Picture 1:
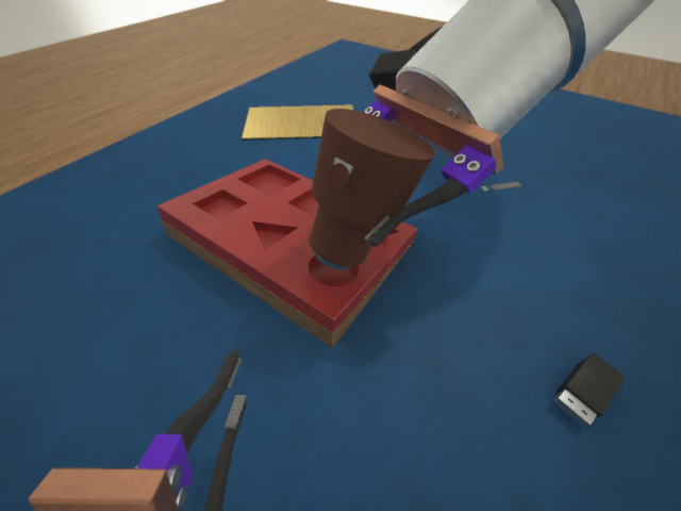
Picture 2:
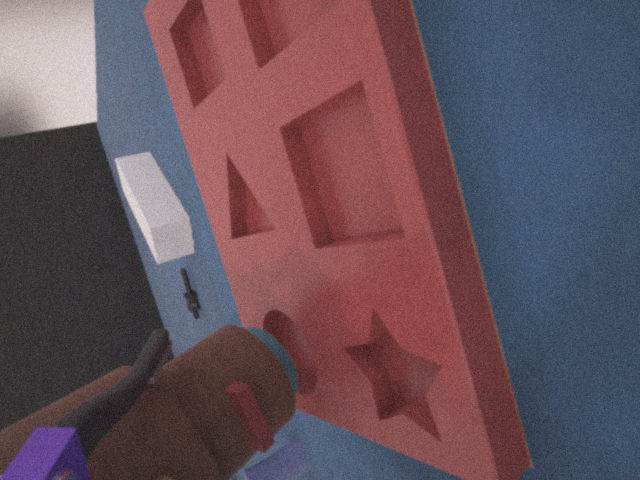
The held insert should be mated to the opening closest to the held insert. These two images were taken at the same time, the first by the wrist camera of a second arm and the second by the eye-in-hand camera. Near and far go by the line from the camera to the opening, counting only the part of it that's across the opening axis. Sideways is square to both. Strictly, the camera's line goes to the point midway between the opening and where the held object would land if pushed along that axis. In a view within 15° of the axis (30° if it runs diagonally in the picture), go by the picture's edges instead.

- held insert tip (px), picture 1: [335, 254]
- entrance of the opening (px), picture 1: [333, 267]
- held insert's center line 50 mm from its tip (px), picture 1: [361, 184]
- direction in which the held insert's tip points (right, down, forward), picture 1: [-0.29, 0.75, 0.60]
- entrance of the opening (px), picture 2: [288, 352]
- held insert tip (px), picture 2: [267, 362]
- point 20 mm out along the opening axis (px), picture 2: [239, 378]
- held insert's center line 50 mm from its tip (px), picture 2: [136, 468]
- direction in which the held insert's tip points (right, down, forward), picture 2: [0.63, -0.38, 0.68]
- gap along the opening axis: 9.5 mm
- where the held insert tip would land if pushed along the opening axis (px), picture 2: [290, 350]
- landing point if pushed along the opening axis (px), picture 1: [334, 265]
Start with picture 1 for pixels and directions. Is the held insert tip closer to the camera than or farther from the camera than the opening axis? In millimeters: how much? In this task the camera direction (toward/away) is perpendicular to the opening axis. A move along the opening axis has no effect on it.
farther, 2.3 mm
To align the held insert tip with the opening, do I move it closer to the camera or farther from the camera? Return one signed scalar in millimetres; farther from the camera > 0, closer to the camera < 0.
-2.3
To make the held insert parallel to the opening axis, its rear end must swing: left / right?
left
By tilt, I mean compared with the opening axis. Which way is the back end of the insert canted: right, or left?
It's canted right.
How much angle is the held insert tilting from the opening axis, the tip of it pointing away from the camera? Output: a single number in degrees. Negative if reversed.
-4
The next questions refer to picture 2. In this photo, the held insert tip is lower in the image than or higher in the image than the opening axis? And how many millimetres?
higher, 0.2 mm
